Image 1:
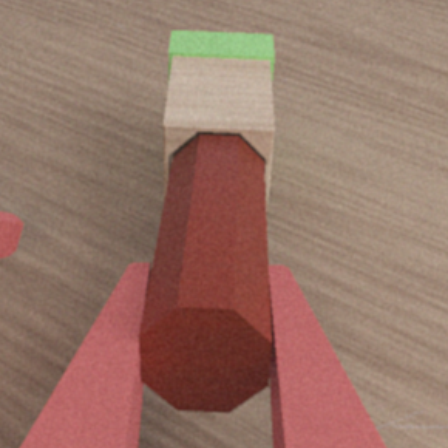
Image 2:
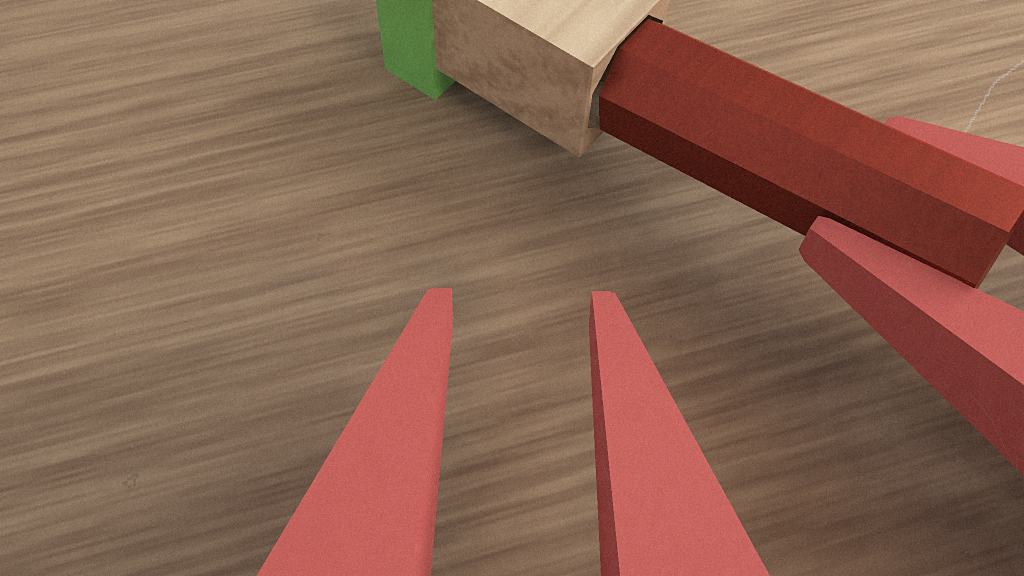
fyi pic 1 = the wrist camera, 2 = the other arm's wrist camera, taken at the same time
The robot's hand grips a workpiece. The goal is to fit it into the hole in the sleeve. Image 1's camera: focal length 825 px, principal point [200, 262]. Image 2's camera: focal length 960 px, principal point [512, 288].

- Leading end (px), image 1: [217, 178]
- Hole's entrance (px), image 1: [216, 174]
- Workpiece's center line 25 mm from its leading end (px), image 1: [214, 227]
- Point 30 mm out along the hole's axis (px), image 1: [214, 248]
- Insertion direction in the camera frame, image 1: [0.03, -0.62, 0.78]
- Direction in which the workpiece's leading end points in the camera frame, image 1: [0.05, -0.52, 0.85]
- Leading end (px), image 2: [633, 77]
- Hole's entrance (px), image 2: [625, 74]
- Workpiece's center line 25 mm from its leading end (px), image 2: [745, 131]
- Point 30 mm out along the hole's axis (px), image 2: [758, 151]
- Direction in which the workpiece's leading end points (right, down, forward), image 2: [-0.77, -0.49, 0.40]
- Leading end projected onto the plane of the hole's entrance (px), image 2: [626, 73]
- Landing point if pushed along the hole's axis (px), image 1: [217, 174]

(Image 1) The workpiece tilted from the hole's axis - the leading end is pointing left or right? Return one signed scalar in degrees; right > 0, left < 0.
1

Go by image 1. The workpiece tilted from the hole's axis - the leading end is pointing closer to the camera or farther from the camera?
Farther

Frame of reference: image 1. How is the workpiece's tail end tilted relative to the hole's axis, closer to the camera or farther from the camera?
Closer

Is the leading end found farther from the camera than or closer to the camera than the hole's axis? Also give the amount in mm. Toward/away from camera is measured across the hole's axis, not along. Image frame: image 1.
0 mm

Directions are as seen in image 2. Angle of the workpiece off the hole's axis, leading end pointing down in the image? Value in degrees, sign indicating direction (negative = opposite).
4

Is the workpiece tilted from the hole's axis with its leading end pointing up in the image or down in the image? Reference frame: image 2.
Down
